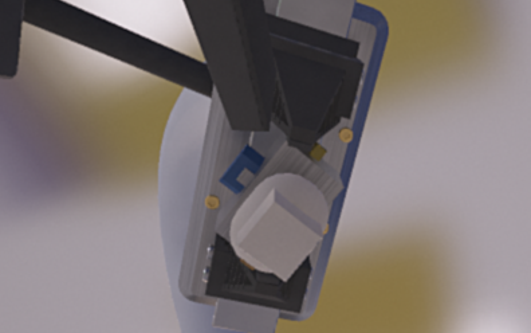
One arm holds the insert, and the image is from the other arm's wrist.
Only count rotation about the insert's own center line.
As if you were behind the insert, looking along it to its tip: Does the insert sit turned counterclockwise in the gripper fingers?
yes
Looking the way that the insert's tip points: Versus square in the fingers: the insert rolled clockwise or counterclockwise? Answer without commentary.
counterclockwise
